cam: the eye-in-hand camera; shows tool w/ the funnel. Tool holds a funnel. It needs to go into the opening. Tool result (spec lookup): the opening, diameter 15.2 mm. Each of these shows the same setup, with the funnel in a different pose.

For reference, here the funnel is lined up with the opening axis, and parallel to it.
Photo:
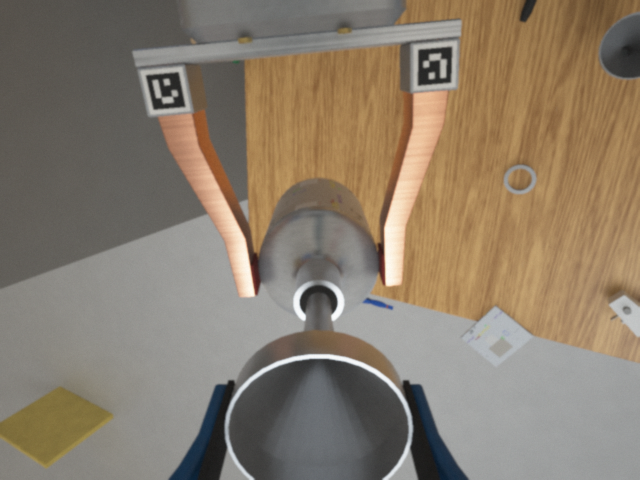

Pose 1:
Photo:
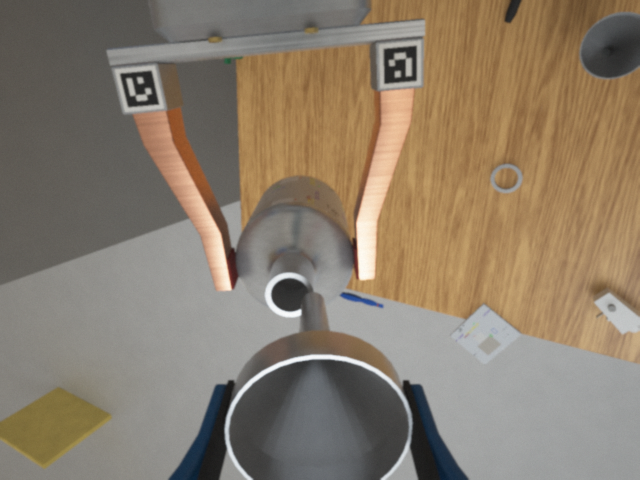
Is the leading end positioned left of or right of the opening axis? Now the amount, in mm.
Right, 9.2 mm
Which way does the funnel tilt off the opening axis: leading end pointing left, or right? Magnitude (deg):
Left, 2°
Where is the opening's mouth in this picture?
[289, 295]
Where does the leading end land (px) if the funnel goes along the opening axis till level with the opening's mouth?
[313, 296]
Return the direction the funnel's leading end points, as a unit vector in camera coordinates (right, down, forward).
[-0.04, -0.34, 0.94]

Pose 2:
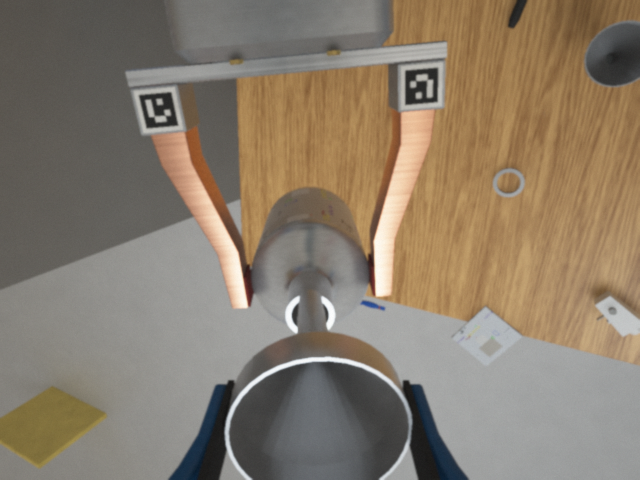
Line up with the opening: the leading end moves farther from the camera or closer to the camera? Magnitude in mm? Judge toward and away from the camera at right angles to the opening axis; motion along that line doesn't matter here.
Farther, 8.1 mm
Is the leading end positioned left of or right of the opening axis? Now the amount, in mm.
Right, 0.1 mm
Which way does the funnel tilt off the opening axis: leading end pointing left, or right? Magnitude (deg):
Left, 2°
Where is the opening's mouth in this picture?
[310, 315]
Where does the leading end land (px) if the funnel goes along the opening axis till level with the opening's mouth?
[310, 297]
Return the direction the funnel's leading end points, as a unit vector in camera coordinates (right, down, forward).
[-0.05, -0.36, 0.93]

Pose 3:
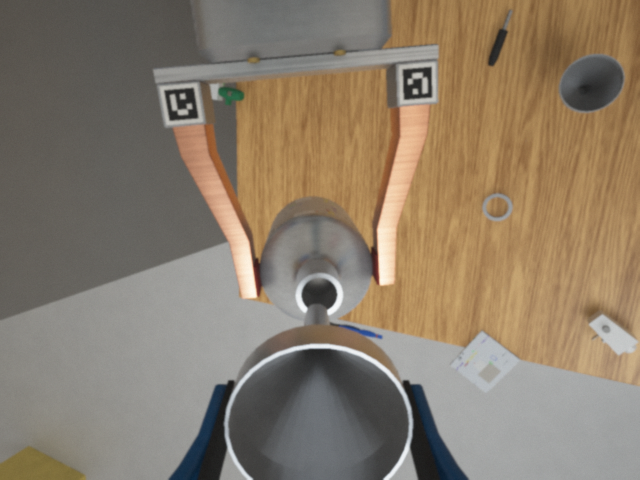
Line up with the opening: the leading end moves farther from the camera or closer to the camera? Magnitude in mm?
Closer, 3.2 mm
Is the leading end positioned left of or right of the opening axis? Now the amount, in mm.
Left, 1.8 mm
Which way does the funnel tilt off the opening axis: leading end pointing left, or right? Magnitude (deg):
Right, 2°
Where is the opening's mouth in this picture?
[319, 295]
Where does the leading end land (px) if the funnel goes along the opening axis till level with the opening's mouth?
[315, 303]
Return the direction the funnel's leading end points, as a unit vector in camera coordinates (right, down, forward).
[-0.01, -0.24, 0.97]

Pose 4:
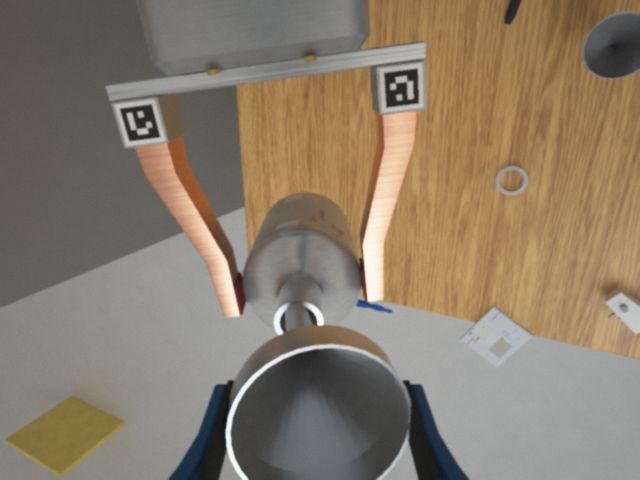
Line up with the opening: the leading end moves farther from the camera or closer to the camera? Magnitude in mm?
Farther, 4.3 mm
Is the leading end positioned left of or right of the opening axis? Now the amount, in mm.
Left, 1.2 mm
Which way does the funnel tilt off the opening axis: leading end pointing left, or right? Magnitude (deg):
Left, 8°
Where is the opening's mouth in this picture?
[298, 323]
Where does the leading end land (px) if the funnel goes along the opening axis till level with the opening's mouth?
[296, 312]
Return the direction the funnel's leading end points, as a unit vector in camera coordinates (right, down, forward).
[-0.14, -0.25, 0.96]

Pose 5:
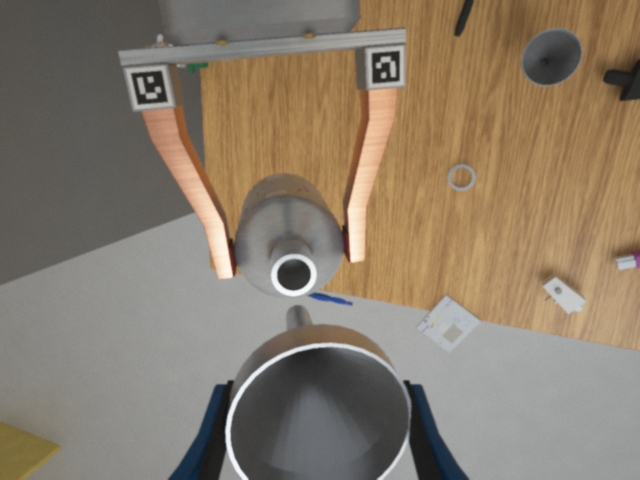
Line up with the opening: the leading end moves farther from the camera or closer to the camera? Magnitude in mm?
Closer, 7.4 mm
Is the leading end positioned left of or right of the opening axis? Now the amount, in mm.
Left, 1.1 mm
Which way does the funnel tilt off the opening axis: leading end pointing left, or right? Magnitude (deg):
Left, 2°
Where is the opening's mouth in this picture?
[294, 275]
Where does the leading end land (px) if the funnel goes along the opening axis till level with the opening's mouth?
[293, 291]
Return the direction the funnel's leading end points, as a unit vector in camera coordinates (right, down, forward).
[-0.14, -0.23, 0.96]

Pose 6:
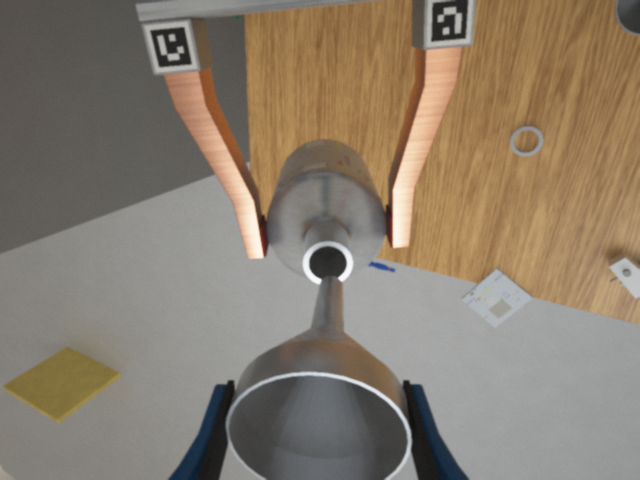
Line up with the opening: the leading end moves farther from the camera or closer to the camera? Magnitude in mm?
Closer, 5.0 mm
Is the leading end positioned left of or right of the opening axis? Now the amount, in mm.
Right, 0.9 mm
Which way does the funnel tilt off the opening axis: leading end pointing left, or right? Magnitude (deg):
Right, 5°
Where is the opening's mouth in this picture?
[327, 263]
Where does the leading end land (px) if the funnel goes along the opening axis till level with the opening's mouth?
[330, 274]
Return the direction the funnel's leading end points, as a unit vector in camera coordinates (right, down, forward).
[0.08, -0.47, 0.88]

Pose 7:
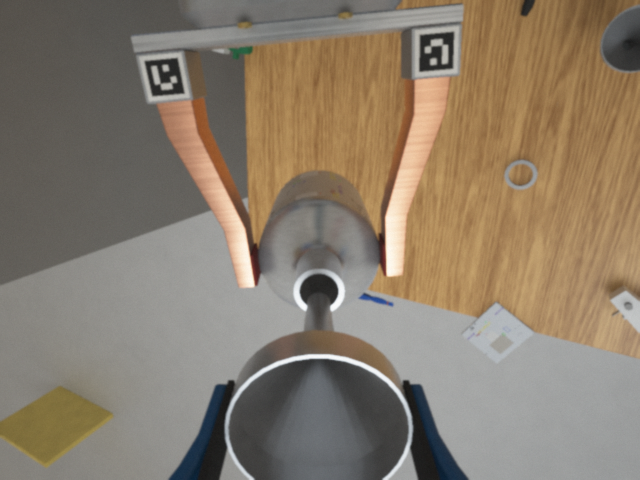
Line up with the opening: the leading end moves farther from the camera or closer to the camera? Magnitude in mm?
Closer, 4.6 mm
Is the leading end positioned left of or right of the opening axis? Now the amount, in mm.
Left, 0.2 mm
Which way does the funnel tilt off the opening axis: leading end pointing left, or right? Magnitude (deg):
0°
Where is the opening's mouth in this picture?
[319, 291]
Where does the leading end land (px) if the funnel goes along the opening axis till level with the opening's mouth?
[318, 302]
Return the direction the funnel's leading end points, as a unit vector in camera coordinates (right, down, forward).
[0.00, -0.33, 0.94]
